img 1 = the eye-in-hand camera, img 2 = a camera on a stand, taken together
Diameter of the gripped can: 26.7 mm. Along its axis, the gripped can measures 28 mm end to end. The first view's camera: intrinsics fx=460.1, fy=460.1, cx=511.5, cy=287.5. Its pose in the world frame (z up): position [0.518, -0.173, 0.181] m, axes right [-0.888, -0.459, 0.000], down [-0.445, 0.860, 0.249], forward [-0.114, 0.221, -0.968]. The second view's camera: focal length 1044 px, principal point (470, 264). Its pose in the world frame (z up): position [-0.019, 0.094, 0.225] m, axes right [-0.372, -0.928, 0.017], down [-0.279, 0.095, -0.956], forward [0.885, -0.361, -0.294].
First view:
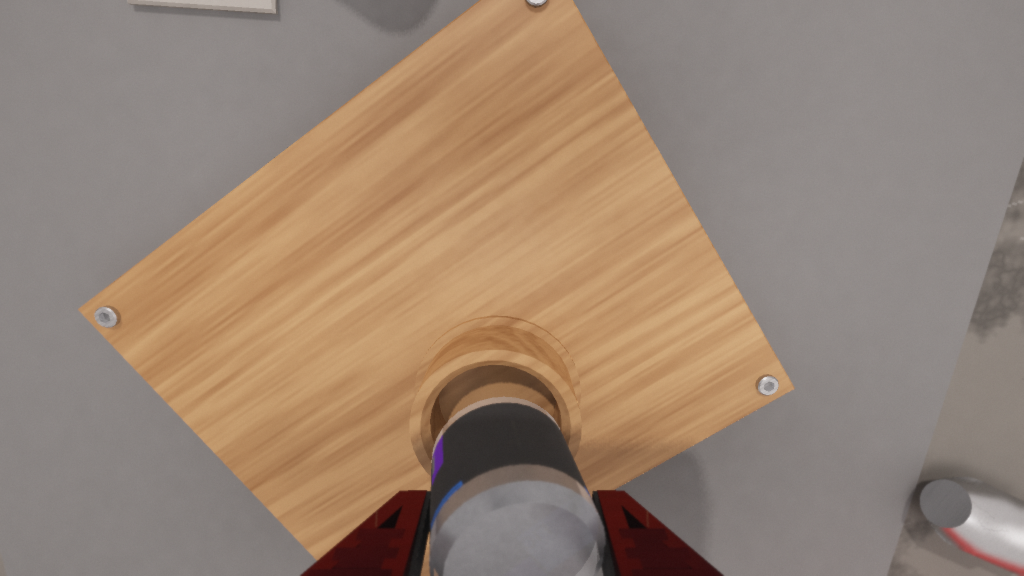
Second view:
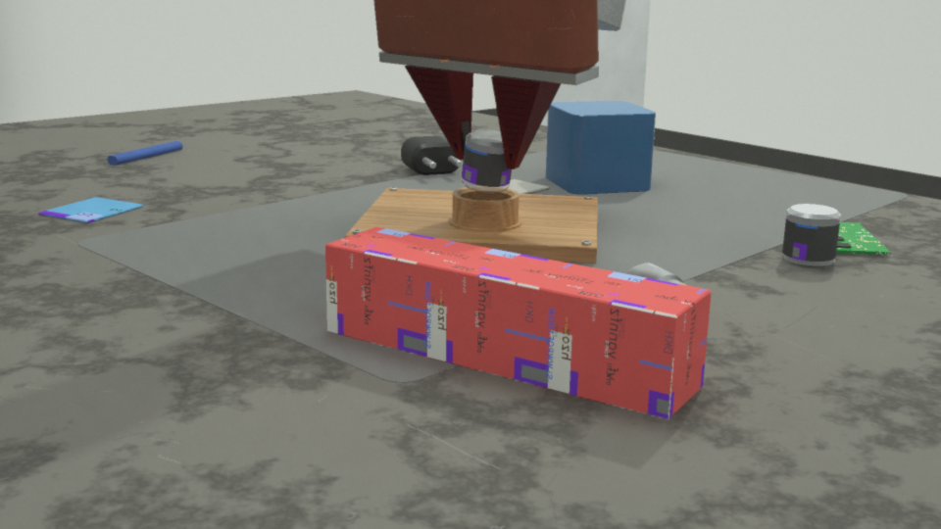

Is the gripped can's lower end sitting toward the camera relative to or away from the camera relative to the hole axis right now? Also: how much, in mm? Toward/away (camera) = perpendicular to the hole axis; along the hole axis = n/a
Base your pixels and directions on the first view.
2 mm away
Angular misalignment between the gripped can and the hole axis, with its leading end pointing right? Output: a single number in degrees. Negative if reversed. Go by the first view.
-8.7
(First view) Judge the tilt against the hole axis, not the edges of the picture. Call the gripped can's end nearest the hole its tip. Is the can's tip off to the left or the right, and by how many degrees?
The left, 8.7°
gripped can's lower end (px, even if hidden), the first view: (498, 451)
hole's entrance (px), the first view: (495, 430)
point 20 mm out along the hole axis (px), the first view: (491, 494)
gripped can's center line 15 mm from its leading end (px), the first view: (508, 503)
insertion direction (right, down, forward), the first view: [0.00, -0.25, 0.97]
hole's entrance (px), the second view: (485, 193)
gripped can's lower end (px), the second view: (484, 185)
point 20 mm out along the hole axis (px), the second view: (486, 157)
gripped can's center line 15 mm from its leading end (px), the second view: (488, 159)
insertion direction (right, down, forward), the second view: [-0.02, 0.96, 0.29]
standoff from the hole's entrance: 5 mm
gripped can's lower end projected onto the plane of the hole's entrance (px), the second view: (484, 194)
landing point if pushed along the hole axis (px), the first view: (498, 437)
